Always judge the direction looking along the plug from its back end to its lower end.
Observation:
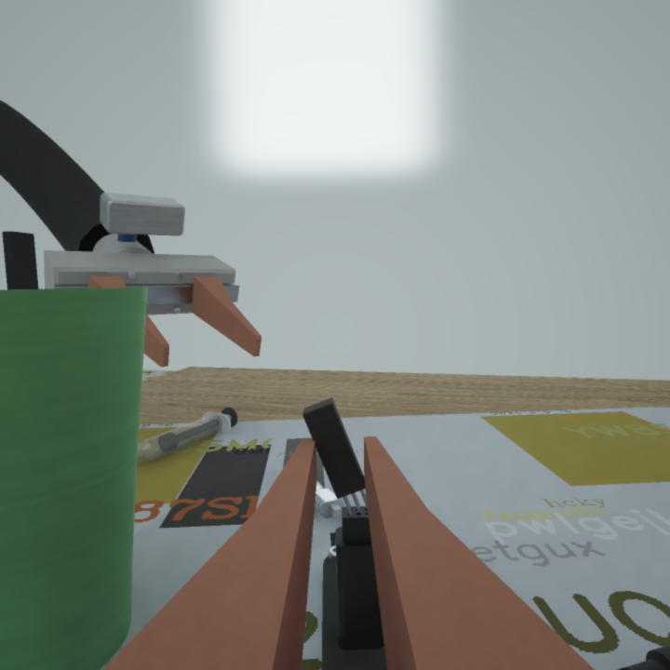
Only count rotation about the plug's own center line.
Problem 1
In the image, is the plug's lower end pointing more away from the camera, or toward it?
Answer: away
